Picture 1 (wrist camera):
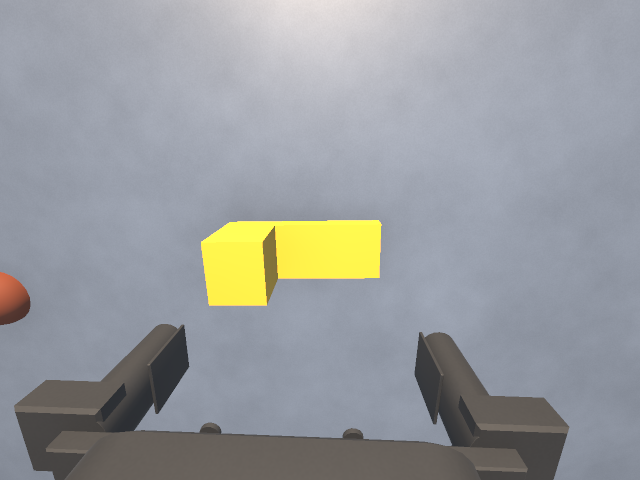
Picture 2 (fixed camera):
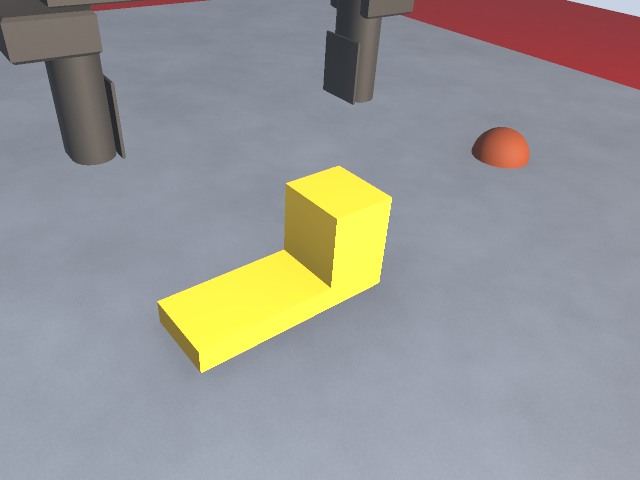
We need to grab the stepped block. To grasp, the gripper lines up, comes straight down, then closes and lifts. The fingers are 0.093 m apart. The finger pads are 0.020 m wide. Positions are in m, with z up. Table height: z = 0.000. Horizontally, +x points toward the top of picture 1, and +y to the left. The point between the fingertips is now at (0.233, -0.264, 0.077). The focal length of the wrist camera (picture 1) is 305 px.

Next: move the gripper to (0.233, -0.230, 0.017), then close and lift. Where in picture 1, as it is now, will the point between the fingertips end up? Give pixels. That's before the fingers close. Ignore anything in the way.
(253, 285)

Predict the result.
It's held firmly, and lifts cleanly.
